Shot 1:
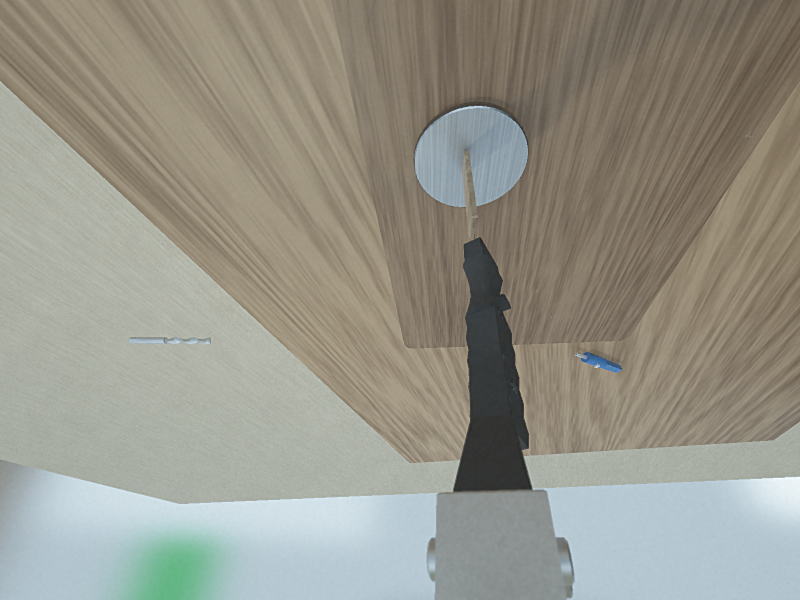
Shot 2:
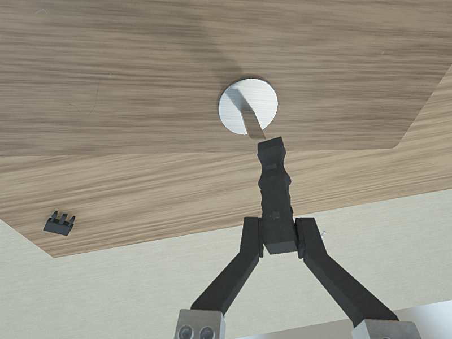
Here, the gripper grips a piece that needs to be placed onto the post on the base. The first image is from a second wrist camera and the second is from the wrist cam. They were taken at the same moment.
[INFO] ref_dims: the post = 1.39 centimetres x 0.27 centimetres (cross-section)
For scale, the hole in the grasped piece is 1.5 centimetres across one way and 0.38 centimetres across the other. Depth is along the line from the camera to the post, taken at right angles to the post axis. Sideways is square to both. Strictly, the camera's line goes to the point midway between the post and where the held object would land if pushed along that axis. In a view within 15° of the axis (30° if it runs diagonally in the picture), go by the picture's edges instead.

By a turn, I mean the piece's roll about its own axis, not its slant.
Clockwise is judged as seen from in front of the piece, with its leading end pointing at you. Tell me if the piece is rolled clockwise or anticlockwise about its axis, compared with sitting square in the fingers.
Clockwise
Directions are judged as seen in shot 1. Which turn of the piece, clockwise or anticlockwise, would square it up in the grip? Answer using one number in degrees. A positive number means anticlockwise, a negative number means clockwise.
-18
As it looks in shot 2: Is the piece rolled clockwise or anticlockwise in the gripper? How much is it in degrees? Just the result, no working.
Anticlockwise, 18 deg
